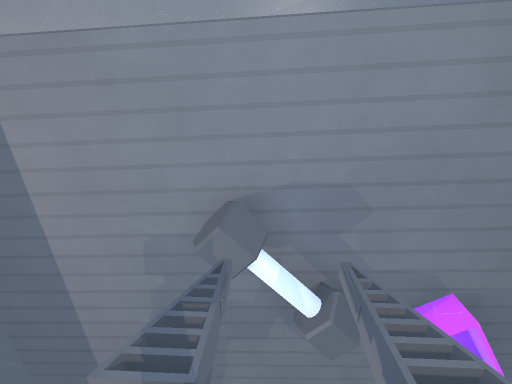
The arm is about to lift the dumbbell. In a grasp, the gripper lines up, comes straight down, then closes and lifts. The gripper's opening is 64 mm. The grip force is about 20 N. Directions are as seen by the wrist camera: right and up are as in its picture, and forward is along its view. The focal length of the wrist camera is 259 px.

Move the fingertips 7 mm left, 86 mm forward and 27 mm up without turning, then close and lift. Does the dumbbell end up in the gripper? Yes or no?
No

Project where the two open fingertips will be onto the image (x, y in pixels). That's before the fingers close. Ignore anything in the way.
(233, 211) and (302, 212)

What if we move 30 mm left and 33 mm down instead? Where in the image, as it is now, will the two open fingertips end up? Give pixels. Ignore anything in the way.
(181, 321) and (288, 325)

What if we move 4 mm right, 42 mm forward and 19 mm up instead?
(241, 225) and (326, 227)
